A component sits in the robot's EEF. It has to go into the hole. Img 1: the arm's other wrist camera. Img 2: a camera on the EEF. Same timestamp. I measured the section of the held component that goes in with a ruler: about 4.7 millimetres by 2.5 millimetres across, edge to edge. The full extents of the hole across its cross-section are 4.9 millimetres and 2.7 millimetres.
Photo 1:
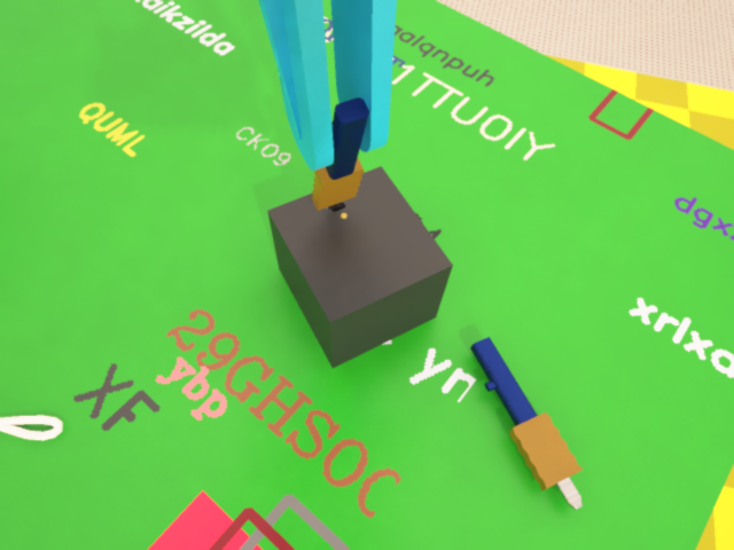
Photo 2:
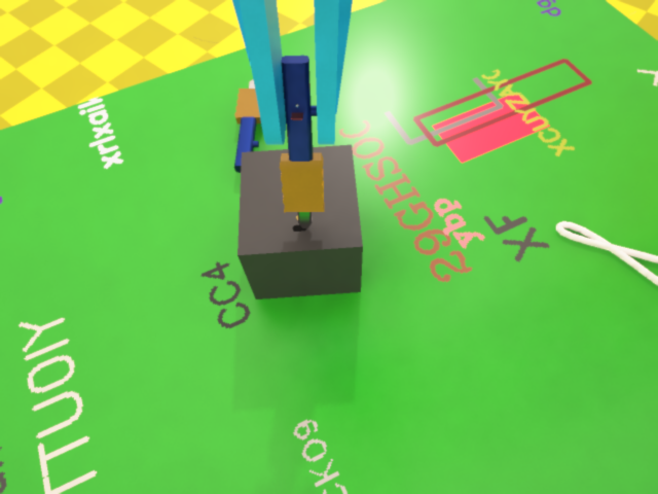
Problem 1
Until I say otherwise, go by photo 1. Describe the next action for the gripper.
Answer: Tilt the component's top 5° left and 16° to the far side, pivoting on its tip. Turn it 3° counterclockwise, as seen from its top. Move the component 2.0 mm right and 0.6 mm to the far side. Then guide it straight in.
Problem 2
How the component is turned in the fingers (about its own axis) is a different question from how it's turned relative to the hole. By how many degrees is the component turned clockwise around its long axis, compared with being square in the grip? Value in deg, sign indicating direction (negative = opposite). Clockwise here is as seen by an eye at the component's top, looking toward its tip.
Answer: 0
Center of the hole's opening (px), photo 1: [338, 207]
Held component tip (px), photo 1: [332, 206]
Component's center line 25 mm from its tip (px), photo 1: [339, 173]
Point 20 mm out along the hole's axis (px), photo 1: [337, 164]
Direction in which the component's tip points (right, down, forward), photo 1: [-0.14, 0.25, 0.96]
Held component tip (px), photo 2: [305, 227]
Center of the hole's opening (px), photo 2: [299, 228]
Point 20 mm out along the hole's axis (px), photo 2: [293, 193]
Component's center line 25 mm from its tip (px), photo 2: [301, 165]
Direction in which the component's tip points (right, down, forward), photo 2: [0.01, 0.73, 0.68]
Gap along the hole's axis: 0.9 mm
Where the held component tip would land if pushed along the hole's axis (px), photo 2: [305, 228]
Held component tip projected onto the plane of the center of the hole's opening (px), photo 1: [332, 208]
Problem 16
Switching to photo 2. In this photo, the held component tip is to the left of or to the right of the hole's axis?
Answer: Right
